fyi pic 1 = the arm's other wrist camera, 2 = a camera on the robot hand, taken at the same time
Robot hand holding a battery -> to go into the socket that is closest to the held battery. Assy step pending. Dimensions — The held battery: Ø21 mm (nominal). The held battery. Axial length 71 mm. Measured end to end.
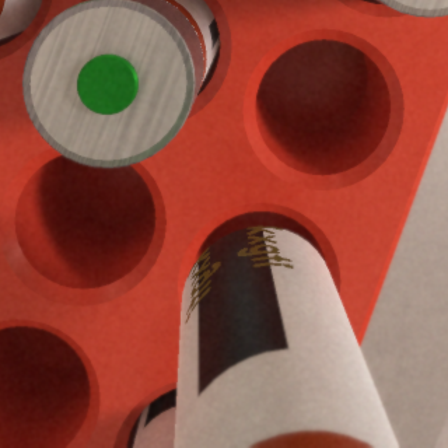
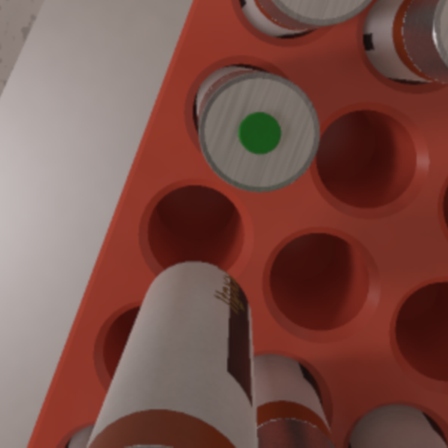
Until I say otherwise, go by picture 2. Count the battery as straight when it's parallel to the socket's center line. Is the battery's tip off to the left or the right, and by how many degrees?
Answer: The right, 4°
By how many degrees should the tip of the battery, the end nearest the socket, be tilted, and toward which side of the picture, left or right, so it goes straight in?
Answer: 4° to the left
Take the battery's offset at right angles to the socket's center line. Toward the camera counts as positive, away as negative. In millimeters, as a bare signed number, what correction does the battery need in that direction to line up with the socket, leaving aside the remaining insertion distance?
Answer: 7.8
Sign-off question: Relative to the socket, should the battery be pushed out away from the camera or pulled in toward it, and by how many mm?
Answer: In toward the camera, 7.8 mm
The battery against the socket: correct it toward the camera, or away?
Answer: toward the camera
